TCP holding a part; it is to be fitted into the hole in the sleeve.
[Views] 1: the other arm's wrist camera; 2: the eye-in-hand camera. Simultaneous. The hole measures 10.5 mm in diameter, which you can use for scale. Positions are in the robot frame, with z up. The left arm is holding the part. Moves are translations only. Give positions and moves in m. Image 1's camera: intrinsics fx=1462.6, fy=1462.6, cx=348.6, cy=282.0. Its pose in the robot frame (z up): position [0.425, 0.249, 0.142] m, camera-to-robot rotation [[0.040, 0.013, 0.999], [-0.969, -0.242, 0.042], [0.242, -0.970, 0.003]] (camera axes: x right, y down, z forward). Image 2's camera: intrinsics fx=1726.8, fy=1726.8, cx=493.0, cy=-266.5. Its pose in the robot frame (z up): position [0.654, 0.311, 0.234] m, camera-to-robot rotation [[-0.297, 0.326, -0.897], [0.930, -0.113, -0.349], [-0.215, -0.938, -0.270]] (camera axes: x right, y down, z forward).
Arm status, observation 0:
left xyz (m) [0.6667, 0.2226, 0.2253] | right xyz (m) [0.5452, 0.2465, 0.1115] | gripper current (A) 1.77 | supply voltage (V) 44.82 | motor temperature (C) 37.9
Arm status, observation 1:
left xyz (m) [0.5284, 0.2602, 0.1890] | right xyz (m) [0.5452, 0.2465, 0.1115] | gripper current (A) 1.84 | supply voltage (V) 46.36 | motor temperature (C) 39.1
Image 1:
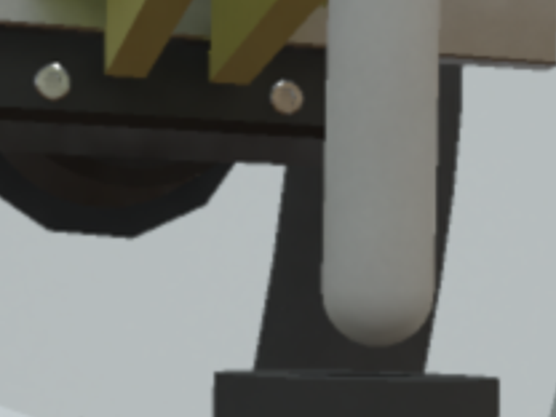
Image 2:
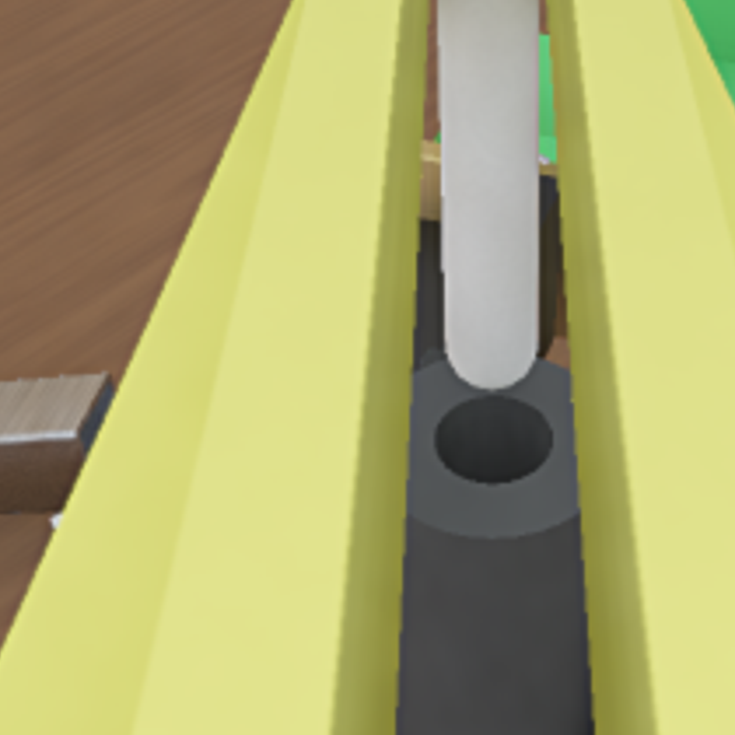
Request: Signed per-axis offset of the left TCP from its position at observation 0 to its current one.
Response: [-0.1383, 0.0376, -0.0363]

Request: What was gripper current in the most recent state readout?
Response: 1.84 A
